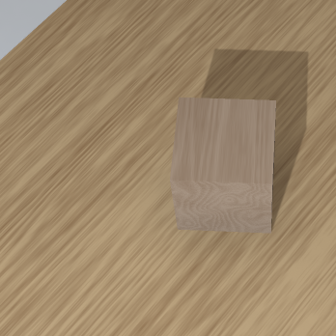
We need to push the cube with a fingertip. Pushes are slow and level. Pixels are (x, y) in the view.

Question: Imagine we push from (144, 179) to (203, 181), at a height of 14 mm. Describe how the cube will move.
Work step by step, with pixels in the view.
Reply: In the view, it goes mostly right.
The center of mass is at (225, 166). Projected to the push's height, it's at (226, 180).
The push's line passes through the center of mass.
Pushing right, through the center of mass, slides it with almost no turn.
Answer: It slides along with almost no turn.
